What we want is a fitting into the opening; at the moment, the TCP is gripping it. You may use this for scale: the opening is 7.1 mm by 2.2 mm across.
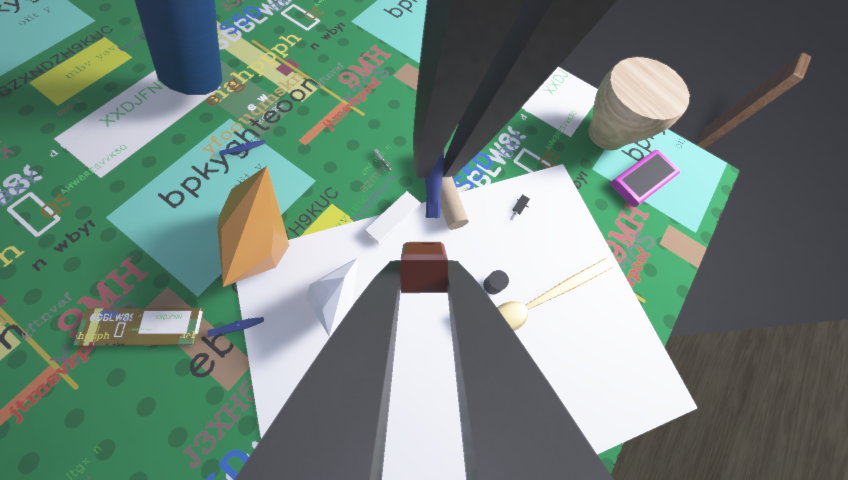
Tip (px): (433, 218)
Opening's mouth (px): (428, 243)
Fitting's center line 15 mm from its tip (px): (433, 184)
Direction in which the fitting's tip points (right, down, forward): [-0.01, 0.99, 0.15]
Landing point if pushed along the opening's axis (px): (432, 239)
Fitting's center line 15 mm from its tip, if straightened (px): (433, 184)
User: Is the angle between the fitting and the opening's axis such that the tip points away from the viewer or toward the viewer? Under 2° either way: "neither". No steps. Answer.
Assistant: Toward
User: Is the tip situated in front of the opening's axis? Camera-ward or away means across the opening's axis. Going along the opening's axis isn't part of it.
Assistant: No
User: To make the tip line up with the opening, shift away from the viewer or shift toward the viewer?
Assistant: Toward
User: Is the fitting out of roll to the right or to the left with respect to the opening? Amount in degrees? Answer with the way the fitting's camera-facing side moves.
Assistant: Unclear from this view: probably between 19° left and 14° right. I'd look again from closer, or from another side.
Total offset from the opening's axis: 7 mm
